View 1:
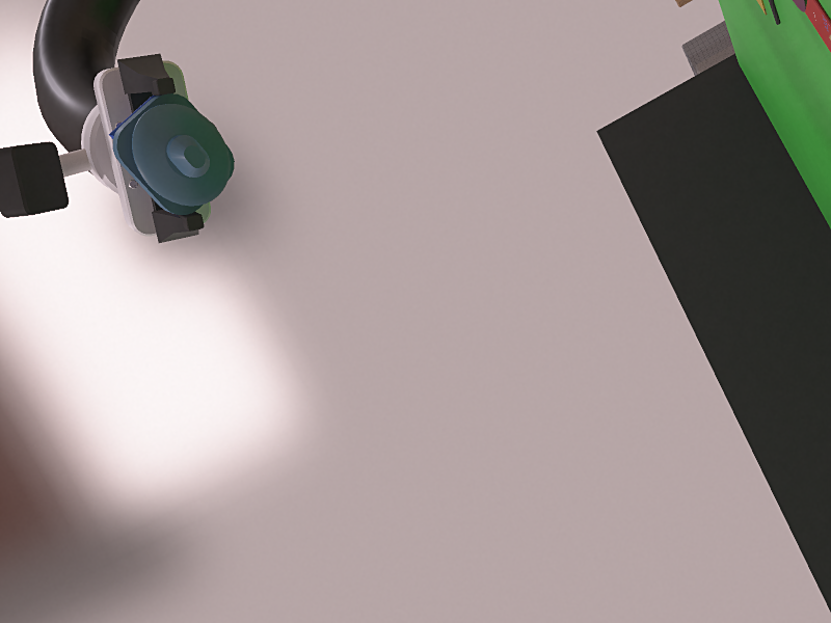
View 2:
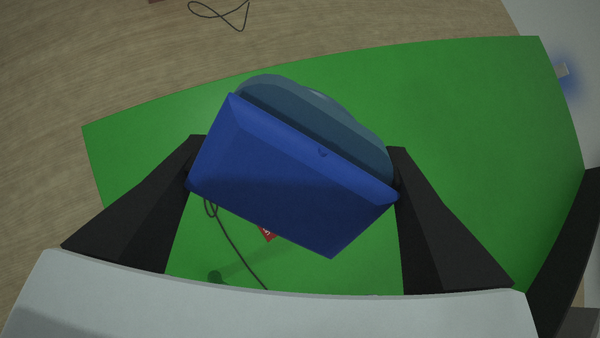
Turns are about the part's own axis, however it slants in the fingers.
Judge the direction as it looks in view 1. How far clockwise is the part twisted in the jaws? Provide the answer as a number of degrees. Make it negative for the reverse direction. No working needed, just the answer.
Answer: -30
